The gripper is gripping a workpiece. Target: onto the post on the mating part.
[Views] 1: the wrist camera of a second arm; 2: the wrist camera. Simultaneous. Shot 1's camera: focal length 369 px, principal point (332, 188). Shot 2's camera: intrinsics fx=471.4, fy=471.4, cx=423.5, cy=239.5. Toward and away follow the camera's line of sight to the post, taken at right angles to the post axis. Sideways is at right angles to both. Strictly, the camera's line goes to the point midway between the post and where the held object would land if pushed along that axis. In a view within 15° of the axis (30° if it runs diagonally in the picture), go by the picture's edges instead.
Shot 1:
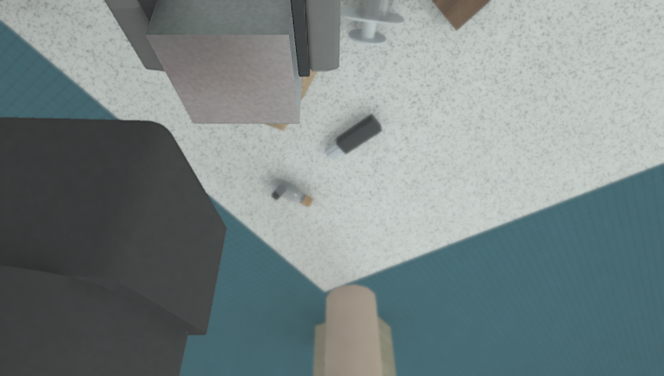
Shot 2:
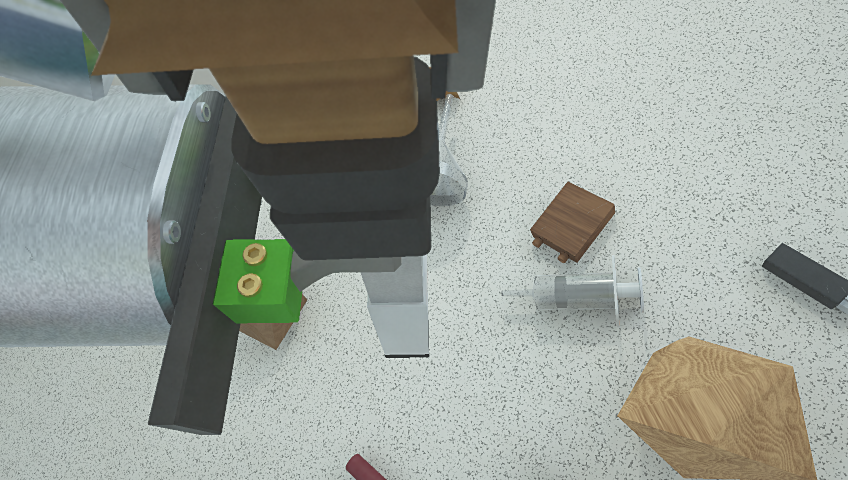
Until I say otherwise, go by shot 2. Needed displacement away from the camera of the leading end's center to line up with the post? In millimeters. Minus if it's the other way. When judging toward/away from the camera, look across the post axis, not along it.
+13.8
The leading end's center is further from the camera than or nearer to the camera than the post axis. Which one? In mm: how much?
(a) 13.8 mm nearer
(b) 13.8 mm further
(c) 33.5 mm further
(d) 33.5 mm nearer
a
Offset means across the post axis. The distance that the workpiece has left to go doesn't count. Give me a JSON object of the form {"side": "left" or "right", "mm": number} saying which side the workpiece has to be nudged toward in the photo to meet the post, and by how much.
{"side": "right", "mm": 3.9}
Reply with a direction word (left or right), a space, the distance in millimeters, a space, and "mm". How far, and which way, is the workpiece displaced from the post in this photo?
left 3.9 mm
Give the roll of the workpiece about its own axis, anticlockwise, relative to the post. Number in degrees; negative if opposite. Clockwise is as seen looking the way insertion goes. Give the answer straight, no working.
0
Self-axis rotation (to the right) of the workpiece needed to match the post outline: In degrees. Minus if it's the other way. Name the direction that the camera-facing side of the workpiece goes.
0
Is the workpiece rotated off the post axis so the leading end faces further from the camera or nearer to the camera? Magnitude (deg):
further, 1°
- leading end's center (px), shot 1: (103, 185)
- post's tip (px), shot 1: (233, 85)
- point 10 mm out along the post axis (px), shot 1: (225, 139)
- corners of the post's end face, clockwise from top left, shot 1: (145, 34), (288, 34), (299, 123), (193, 123)
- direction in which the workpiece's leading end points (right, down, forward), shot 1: [0.03, -0.86, 0.51]
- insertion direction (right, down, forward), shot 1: [0.00, -0.89, 0.46]
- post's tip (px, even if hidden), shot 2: (382, 189)
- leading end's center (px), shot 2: (366, 199)
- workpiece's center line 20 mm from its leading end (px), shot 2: (345, 140)
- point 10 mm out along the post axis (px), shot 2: (378, 165)
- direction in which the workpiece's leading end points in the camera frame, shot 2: [0.07, 0.42, 0.90]
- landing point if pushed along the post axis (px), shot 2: (376, 239)
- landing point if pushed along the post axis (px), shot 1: (137, 80)
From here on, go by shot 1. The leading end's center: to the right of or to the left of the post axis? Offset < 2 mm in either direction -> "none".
left
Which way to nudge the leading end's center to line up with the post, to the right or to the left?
right
